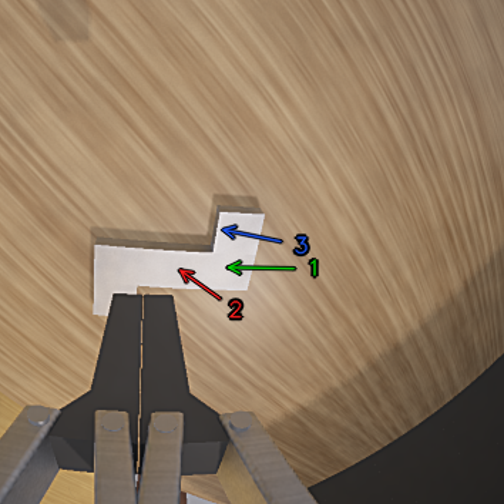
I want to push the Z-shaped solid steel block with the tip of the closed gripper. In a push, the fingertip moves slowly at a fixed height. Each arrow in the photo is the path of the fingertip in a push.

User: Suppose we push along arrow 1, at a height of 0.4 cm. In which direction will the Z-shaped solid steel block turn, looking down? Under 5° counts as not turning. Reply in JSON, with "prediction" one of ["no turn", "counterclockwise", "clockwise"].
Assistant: {"prediction": "no turn"}
